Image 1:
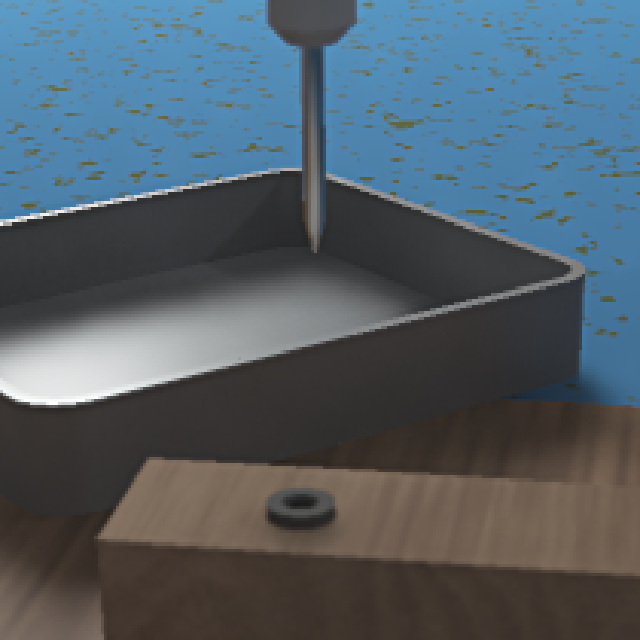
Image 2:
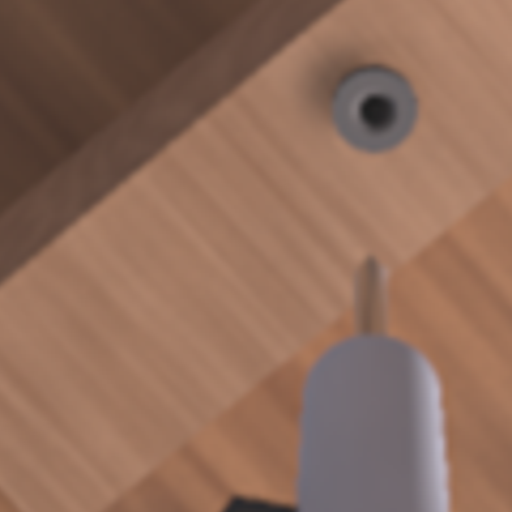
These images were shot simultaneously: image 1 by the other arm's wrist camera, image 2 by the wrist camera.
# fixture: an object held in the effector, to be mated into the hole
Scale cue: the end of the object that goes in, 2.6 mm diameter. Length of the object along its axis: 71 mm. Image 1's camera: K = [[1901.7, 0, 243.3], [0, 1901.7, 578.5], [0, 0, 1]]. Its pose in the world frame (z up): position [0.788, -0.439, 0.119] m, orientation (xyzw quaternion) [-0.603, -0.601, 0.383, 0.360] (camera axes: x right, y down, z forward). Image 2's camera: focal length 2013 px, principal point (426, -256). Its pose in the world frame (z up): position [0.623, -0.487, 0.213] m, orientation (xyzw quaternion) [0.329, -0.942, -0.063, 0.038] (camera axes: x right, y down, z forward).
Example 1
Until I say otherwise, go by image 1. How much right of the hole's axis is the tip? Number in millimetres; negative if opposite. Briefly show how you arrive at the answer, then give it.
Tip at (314, 253), hole at (300, 501)
Gap along the axis ≈ 29.8 mm
Pushed straight in, it lands at (318, 497)
Its miss has a component of 17.2 px right
Scale that way ≈ 8.49 px/mm
Offset = 17.2 / 8.49 = 2.0 mm
Answer: 2.0
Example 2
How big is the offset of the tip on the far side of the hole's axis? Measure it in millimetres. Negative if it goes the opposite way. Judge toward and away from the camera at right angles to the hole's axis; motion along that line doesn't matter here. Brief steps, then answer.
Image 1: tip at (314, 253), hole at (300, 501)
Image 2: tip at (370, 256), hole at (374, 112)
Let g be the gap along the axis, d the offset away from image 1's camera, and s the offset to the right in image 1
s ≈ 2.0 mm
In image 1 it looks 27.6 mm out along the axis: 0.91 g + 0.41 d = 27.6
In image 2 it looks -0.6 mm across the axis (right is positive): 0.77 d - 0.64 s = -0.6
Solving: g = 29.9 mm, d = 0.9 mm
Answer: 0.9
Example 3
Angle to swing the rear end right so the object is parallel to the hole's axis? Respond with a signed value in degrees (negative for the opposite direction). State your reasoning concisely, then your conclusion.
Tip at (314, 253)
20 mm back along its center line: (312, 70)
If it were straight, that would be at (312, 70)
The difference has a component of 0.0 px left
At about 9.41 px/mm, that's 0.0 / 9.41 = 0.0 mm
Its rear end leans asin(0.0 / 20) = 0° that way
Answer: 0
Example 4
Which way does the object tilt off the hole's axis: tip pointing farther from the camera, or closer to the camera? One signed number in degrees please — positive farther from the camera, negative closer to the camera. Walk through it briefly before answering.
If it were straight, the object would be seen about 73° from end-on
It's seen about 73° from end-on
Its rear end leans 73 - 73 = 0°
Answer: 0
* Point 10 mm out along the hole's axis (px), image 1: (299, 422)
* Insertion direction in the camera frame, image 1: [0.03, 0.89, 0.45]
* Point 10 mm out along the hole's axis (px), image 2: (375, 147)
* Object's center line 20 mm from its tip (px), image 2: (371, 366)
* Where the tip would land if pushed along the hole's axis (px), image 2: (369, 133)
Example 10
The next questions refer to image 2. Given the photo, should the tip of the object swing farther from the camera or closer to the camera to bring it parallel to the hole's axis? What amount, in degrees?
0°
